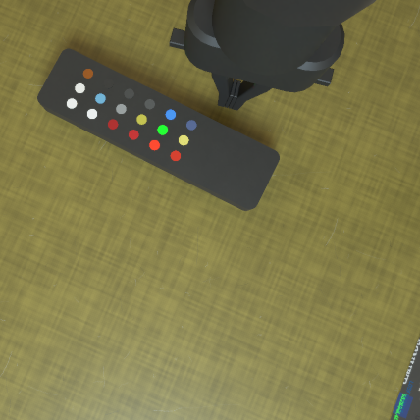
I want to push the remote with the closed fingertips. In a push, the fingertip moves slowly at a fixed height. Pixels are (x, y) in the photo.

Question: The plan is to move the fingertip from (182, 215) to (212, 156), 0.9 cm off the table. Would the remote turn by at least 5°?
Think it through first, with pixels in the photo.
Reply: In the photo, it goes mostly up.
The center of mass is at (157, 130).
The push's line passes right of the center of mass.
Pushing up, right of the center of mass, turns it counterclockwise.
Answer: Yes.
